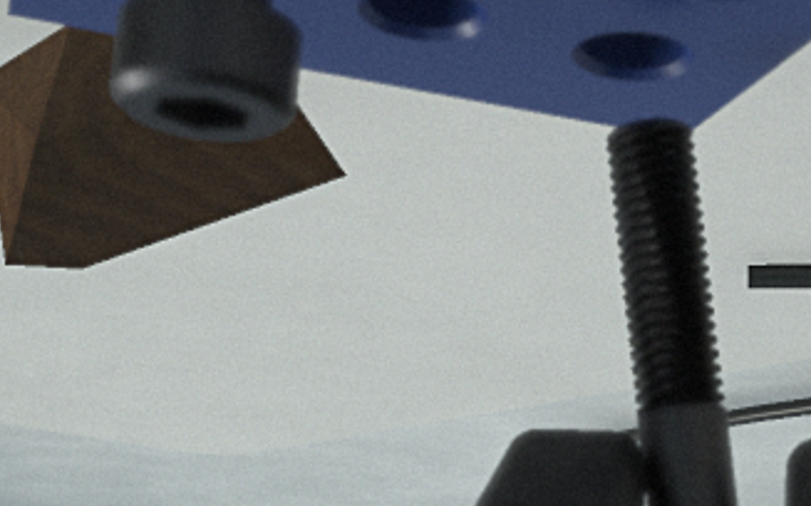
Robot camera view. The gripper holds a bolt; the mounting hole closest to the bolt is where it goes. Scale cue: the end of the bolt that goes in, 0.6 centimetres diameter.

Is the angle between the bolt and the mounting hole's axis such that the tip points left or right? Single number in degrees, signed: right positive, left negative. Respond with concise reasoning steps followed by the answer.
Tip at [648, 133]
20 mm back along its center line: [682, 423]
If it were straight, that would be at [637, 425]
The difference has a component of 44.9 px right
At about 15.47 px/mm, that's 44.9 / 15.47 = 2.9 mm
Its tail end leans asin(2.9 / 20) = 8° that way, so its tip points left
=> -8
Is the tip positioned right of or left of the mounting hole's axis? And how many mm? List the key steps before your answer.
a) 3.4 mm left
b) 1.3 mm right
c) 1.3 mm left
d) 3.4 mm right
Tip at [648, 133], mounting hole at [633, 57]
Gap along the axis ≈ 5.4 mm
Pushed straight in, it lands at [651, 58]
Its miss has a component of 18.5 px right
Scale that way ≈ 14.7 px/mm
Offset = 18.5 / 14.7 = 1.3 mm
=> b
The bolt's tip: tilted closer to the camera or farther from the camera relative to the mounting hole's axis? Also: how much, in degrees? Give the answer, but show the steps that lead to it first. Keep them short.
If it were straight, the bolt would be seen about 69° from end-on
It's seen about 69° from end-on
Its tail end leans 69 - 69 = 0°
=> 0 degrees
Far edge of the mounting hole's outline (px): [632, 77]
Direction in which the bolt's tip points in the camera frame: [-0.11, -0.97, 0.22]
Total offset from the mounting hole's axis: 1.3 mm
